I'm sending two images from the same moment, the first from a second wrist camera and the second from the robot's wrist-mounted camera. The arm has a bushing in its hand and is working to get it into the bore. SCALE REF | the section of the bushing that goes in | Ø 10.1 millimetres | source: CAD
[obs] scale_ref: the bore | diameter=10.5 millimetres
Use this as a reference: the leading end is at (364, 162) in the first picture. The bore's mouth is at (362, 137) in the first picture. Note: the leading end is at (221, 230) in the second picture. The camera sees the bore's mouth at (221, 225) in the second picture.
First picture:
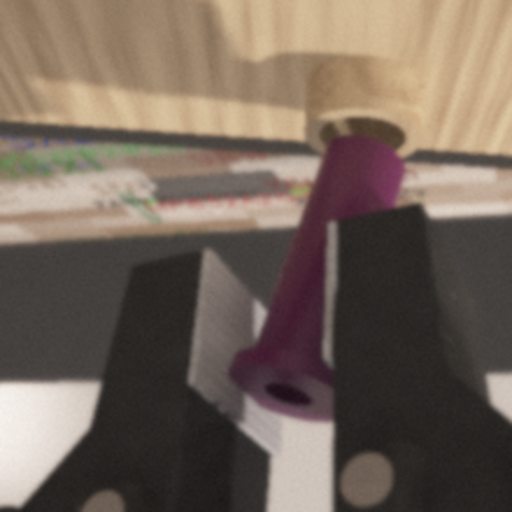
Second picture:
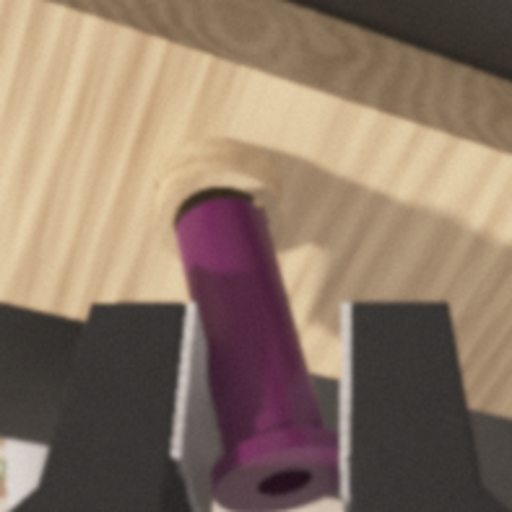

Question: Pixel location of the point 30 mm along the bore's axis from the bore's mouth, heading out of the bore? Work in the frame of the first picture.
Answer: (351, 384)
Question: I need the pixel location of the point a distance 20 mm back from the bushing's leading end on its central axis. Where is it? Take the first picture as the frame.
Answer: (318, 305)
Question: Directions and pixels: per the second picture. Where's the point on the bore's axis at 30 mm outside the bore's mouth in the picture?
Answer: (229, 421)
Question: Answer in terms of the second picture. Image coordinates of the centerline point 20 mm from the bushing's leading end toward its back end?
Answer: (260, 384)
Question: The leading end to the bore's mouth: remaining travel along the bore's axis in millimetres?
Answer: 2.6 mm
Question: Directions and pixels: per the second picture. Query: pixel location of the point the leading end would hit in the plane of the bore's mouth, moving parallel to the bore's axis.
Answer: (221, 215)
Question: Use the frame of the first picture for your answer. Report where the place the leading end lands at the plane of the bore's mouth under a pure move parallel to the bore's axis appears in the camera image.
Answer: (365, 142)
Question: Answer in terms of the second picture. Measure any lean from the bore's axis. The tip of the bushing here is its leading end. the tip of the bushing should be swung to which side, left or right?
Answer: right
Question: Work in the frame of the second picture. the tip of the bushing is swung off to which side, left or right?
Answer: left
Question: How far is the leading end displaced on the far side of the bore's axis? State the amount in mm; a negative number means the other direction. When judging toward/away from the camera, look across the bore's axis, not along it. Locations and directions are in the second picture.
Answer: -1.3
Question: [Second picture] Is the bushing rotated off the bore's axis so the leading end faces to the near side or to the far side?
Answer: Near side
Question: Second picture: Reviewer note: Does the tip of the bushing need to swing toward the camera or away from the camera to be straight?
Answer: The tip needs to swing 14° away from the camera.
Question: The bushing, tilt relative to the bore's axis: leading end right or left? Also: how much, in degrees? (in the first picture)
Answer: Right, 13°
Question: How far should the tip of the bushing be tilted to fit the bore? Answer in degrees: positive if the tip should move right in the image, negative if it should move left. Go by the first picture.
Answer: -13°
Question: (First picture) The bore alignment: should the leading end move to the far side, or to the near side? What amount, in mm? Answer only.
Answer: Near side, 1.2 mm
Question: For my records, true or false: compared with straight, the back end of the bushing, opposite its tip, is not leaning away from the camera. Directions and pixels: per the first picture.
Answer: True
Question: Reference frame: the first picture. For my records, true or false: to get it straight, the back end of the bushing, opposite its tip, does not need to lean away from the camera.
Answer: False
